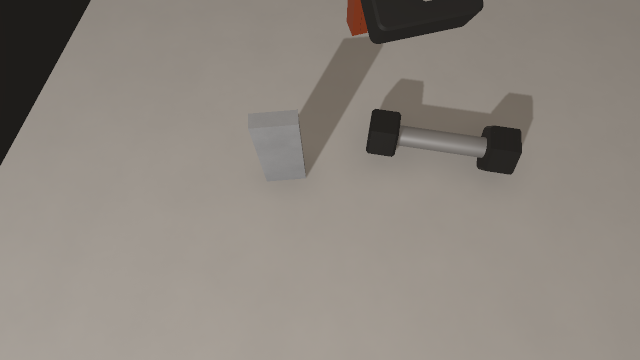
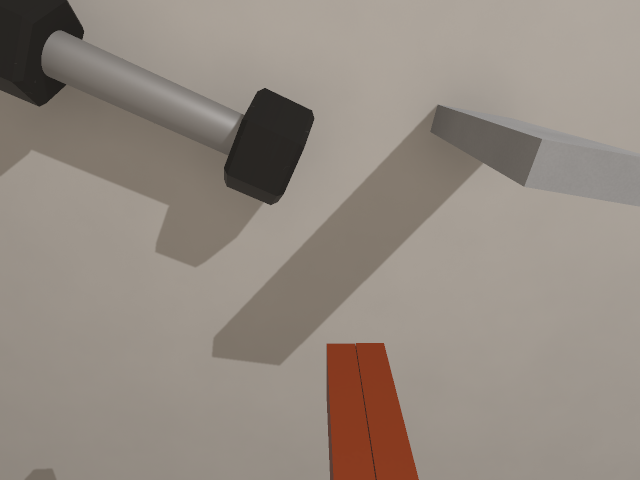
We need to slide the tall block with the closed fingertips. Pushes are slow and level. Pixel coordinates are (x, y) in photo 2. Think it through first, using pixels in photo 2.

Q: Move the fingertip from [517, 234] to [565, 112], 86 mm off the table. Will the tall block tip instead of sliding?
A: Center of mass: [516, 142]
The push is 86 mm up, and the edge of the base is 8 mm past the center of mass.
Tipping takes table friction over about 0.1, and most tables have more.
Answer: Yes
